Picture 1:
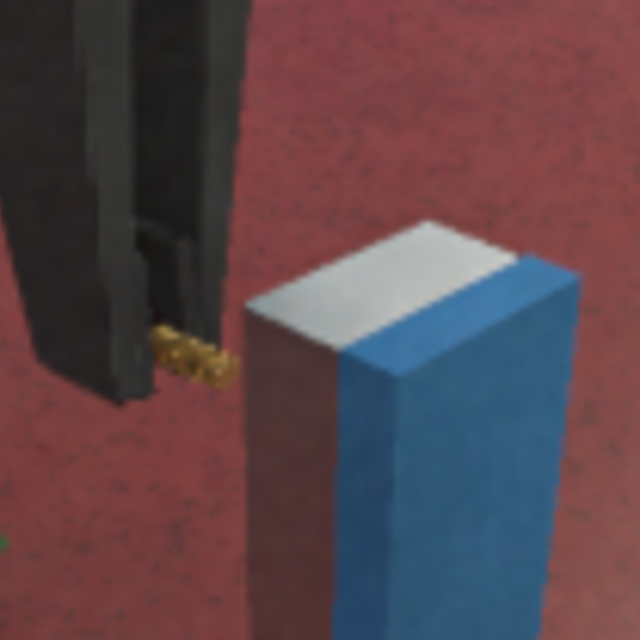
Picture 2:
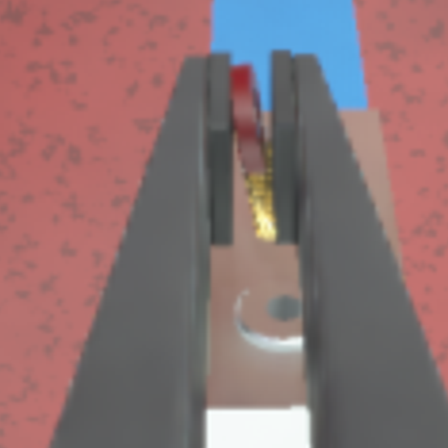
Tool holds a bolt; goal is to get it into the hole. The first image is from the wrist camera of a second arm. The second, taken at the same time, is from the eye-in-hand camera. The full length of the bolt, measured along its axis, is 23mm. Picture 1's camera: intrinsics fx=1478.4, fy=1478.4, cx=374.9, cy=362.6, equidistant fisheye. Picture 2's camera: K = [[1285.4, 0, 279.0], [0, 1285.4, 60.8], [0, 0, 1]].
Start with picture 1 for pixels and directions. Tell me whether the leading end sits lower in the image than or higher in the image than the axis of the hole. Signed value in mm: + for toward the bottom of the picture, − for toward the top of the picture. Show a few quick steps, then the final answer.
Leading end at (229, 375), hole at (312, 395)
Gap along the axis ≈ 11.0 mm
Pushed straight in, it lands at (303, 413)
Its miss has a component of 19.8 px toward the bottom of the picture
Scale that way ≈ 9.81 px/mm
Offset = 19.8 / 9.81 = 2.0 mm
Answer: +2.0

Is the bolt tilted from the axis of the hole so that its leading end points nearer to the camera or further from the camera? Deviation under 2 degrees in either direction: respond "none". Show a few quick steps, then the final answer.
Leading end at (229, 375)
10 mm back along its center line: (157, 343)
If it were straight, that would be at (167, 342)
The difference has a component of 9.5 px nearer to the camera
At about 6.08 px/mm, that's 9.5 / 6.08 = 1.6 mm
Its rear end leans asin(1.6 / 10) = 9° that way, so its leading end points further from the camera
Answer: Further
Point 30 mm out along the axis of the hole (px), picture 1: (123, 300)
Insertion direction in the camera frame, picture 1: [0.75, 0.35, -0.56]
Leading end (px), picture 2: (272, 229)
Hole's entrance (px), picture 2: (284, 308)
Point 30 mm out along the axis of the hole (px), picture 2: (283, 99)
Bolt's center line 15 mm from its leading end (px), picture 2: (251, 129)
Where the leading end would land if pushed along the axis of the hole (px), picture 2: (273, 299)
